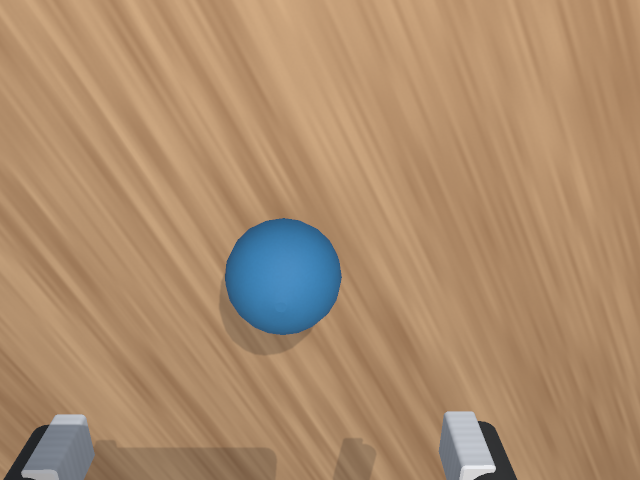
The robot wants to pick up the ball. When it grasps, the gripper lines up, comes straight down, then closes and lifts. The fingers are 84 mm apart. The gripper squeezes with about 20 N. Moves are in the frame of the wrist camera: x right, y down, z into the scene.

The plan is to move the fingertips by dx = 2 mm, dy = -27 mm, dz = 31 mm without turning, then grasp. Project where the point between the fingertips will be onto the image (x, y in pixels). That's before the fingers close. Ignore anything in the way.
(283, 306)

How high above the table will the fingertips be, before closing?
42 mm

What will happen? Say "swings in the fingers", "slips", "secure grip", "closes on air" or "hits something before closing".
closes on air
